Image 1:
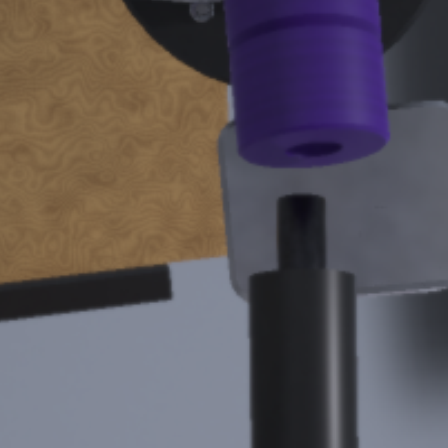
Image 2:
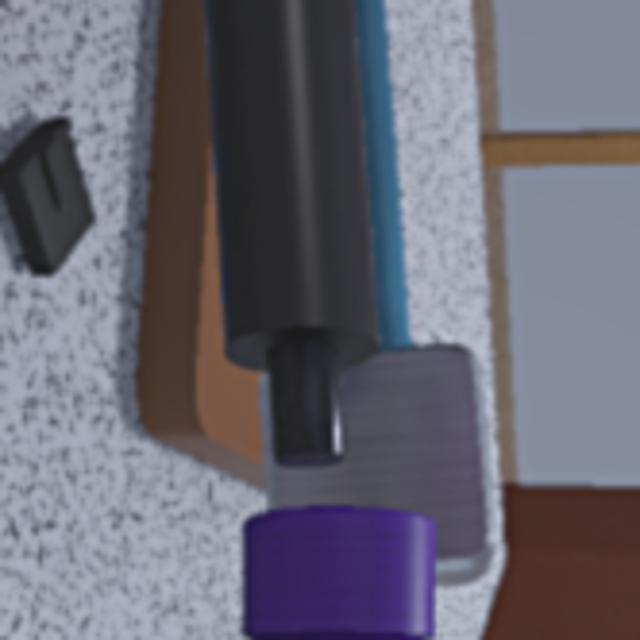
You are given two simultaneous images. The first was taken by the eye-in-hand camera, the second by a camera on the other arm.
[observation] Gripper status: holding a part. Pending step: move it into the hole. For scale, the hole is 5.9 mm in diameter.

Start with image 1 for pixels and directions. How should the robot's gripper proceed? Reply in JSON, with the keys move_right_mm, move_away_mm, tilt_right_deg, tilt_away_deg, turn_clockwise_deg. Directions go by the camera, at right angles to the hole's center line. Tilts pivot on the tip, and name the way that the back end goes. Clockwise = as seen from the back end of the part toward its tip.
{"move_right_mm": 1.8, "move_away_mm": -7.3, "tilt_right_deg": 4, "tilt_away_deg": 2, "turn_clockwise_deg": 0}
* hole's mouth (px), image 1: [314, 149]
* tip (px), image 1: [301, 199]
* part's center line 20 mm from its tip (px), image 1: [303, 382]
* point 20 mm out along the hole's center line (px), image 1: [331, 345]
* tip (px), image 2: [309, 461]
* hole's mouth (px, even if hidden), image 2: [339, 520]
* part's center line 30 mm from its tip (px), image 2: [284, 85]
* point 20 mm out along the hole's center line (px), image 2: [340, 279]
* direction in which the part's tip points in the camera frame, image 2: [0.08, 0.99, -0.10]
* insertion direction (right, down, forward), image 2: [0.00, 1.00, -0.07]
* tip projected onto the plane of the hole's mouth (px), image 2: [309, 505]
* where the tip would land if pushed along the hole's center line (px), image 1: [298, 168]

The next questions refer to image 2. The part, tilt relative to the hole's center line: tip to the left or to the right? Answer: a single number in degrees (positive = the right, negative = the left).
+4
